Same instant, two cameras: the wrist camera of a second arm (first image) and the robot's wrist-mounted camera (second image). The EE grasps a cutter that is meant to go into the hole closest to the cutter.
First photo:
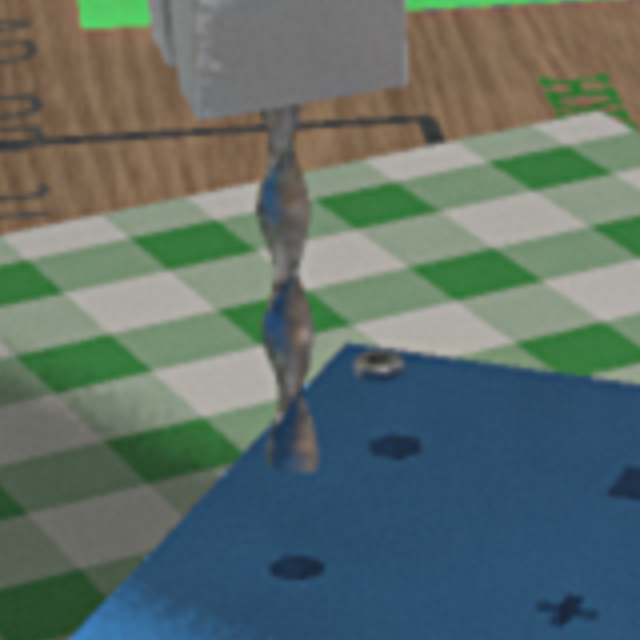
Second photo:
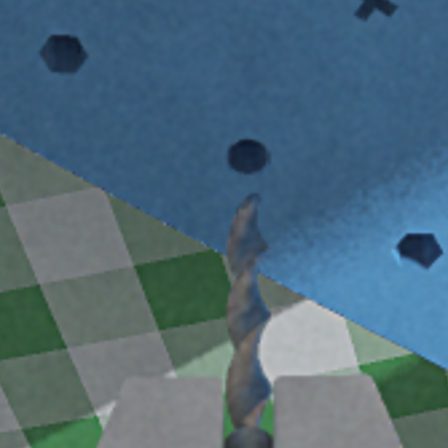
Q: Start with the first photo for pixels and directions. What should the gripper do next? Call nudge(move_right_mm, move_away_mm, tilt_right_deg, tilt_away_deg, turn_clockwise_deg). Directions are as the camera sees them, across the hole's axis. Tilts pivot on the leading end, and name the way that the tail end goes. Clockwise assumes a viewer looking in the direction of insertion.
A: nudge(0.1, 0.0, 0, 0, 0)
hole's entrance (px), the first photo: [296, 565]
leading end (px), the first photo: [292, 466]
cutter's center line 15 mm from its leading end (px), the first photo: [286, 290]
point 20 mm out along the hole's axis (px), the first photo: [289, 336]
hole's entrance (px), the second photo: [247, 158]
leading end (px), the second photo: [247, 206]
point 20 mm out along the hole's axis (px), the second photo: [248, 274]
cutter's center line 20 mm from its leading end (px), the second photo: [248, 335]
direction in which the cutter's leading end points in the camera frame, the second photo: [-0.01, -0.43, 0.90]
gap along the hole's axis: 0.9 cm
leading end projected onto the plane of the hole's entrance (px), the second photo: [247, 158]
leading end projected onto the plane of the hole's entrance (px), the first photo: [295, 565]
